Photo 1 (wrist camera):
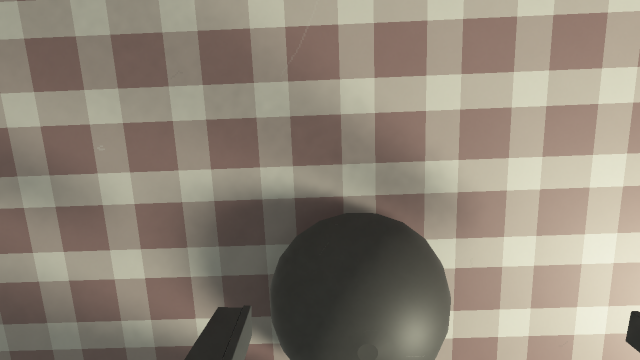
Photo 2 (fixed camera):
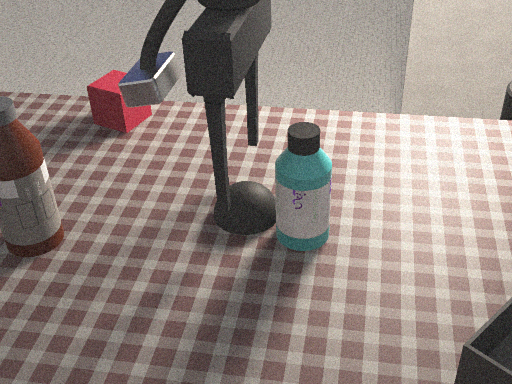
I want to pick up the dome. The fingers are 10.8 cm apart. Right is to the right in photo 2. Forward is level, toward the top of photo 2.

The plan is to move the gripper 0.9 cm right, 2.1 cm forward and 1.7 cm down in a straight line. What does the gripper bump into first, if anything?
The dome
